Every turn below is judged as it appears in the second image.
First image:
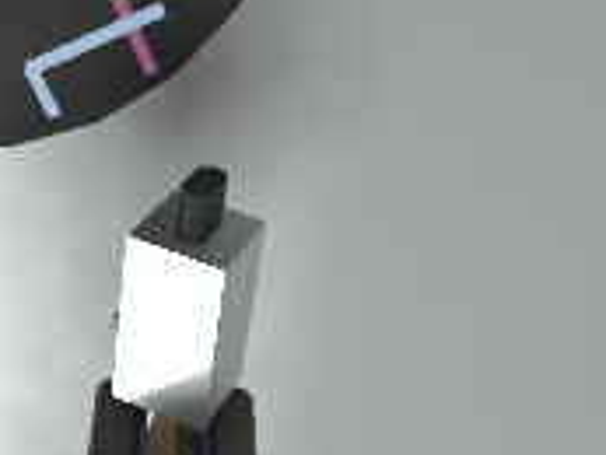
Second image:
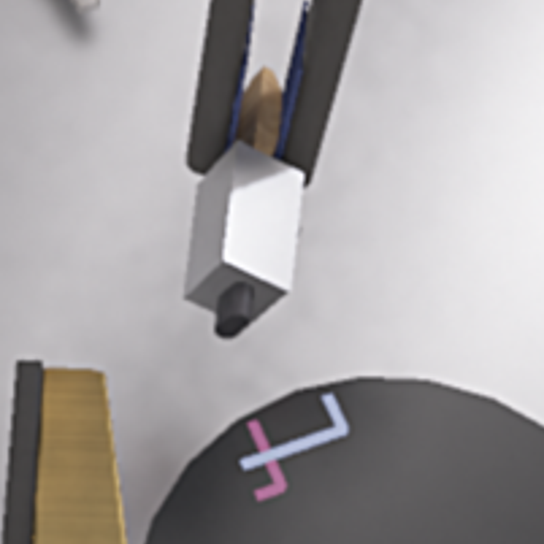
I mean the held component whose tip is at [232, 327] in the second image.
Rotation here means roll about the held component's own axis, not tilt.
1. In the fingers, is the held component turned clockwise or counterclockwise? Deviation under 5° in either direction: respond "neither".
Clockwise
